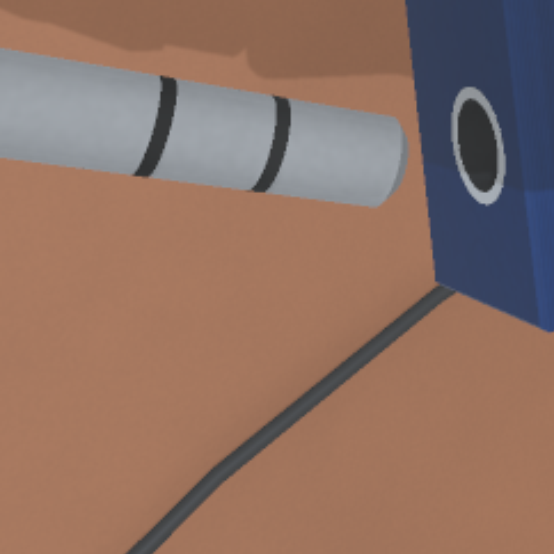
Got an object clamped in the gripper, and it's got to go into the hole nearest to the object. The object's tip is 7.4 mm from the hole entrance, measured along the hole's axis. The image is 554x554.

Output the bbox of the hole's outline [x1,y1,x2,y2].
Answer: [457, 98, 498, 192]

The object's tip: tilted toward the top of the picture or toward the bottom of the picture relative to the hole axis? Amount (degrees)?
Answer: down, 20.3 deg

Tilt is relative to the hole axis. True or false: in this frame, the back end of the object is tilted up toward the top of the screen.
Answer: True

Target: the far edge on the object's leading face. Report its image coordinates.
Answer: (383,165)

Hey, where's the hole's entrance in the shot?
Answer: (477,145)

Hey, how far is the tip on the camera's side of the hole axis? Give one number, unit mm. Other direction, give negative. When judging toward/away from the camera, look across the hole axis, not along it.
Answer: 2

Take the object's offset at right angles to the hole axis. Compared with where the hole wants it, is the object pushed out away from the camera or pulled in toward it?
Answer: Pulled in

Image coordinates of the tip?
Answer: (395,163)

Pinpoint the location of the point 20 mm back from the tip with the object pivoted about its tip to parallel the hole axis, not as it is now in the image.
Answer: (92,235)

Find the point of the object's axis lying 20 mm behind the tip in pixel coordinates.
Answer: (103,118)

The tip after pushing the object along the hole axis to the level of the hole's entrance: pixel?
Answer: (487,141)
